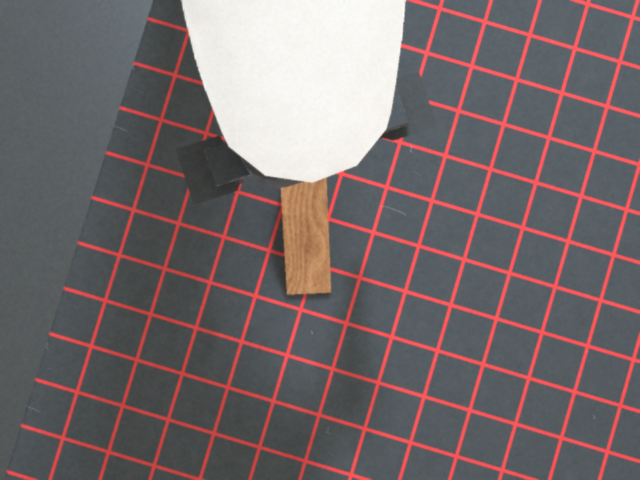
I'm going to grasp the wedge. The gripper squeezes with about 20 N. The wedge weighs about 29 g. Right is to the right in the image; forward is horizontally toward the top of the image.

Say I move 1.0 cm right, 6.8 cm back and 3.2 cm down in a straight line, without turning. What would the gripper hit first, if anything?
Nothing
